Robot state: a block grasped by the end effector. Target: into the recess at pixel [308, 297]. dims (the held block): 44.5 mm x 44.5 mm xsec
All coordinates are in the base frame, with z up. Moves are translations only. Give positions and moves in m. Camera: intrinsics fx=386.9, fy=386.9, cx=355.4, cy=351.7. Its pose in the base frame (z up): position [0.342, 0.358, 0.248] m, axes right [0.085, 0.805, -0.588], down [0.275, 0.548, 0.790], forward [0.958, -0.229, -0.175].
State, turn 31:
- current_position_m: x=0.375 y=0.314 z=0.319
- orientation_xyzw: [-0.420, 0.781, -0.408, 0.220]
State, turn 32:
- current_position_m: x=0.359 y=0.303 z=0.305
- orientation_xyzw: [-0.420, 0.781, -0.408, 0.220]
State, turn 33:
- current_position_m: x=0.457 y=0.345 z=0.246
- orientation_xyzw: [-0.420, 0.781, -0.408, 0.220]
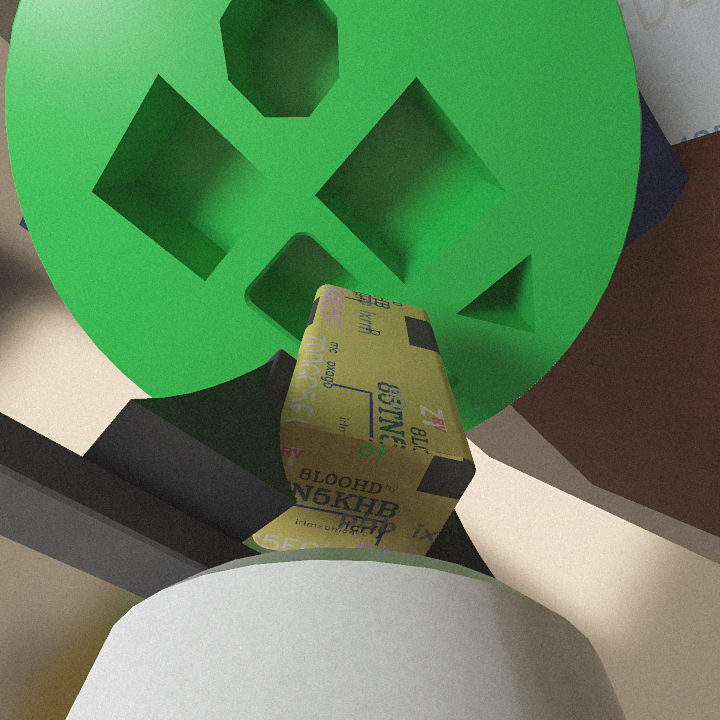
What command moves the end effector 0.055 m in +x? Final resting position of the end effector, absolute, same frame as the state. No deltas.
x=0.512 y=0.345 z=0.246
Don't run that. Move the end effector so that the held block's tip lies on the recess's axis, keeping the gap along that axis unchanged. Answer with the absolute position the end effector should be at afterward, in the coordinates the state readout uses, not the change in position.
x=0.455 y=0.322 z=0.261
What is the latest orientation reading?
[-0.420, 0.781, -0.408, 0.220]
